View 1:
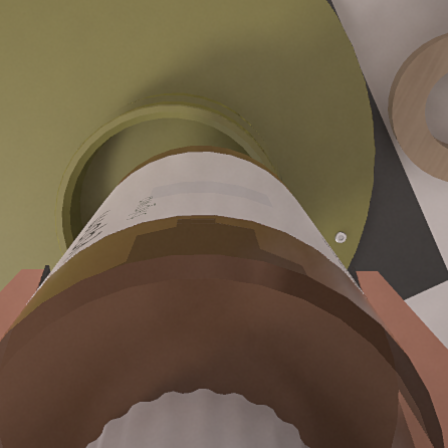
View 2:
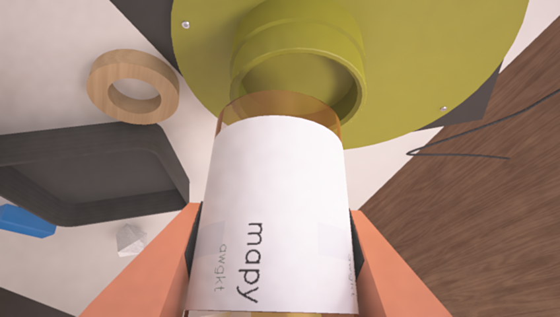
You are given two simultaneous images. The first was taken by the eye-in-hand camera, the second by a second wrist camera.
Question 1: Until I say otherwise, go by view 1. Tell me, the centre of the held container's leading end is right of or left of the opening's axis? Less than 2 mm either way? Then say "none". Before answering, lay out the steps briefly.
Leading end at (201, 248), opening at (171, 220)
Gap along the axis ≈ 18.9 mm
Pushed straight in, it lands at (201, 230)
Its miss has a component of 31.8 px right
Scale that way ≈ 3.25 px/mm
Offset = 31.8 / 3.25 = 9.8 mm
So: right
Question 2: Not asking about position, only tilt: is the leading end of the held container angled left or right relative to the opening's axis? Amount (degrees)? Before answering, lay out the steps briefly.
Leading end at (201, 248)
50 mm back along its center line: (200, 327)
If it were straight, that would be at (199, 327)
The difference has a component of 1.2 px right
At about 5.21 px/mm, that's 1.2 / 5.21 = 0.2 mm
Its back end leans asin(0.2 / 50) = 0° that way
So: 0°
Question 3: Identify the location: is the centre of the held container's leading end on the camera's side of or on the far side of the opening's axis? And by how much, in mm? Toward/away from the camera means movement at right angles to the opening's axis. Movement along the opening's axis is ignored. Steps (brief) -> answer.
View 1: leading end at (201, 248), opening at (171, 220)
View 2: leading end at (279, 128), opening at (297, 103)
Let g be the gap along the axis, d the offset away from view 1's camera, and s the offset to the right in view 1
s ≈ 9.8 mm
In view 1 it looks 5.8 mm out along the axis: 0.26 g + 0.96 d - 0.1 s = 5.8
In view 2 it looks 11.8 mm out along the axis: 0.77 g - 0.62 d - 0.16 s = 11.8
Solving: g = 18.9 mm, d = 1.9 mm
So: far side, 1.9 mm
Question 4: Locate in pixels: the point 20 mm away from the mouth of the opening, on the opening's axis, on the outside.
(166, 239)
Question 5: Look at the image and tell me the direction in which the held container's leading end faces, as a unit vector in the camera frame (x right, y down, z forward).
[-0.03, -0.15, 0.99]
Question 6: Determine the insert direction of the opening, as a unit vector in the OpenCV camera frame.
[-0.02, -0.15, 0.99]
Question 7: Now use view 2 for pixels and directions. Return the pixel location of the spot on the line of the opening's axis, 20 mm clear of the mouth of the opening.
(297, 135)
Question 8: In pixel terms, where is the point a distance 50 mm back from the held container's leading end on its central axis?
(275, 232)
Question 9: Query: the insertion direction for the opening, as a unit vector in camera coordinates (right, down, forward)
[0.02, -0.87, 0.50]
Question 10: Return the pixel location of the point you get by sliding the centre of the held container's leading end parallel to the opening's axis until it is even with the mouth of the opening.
(279, 98)
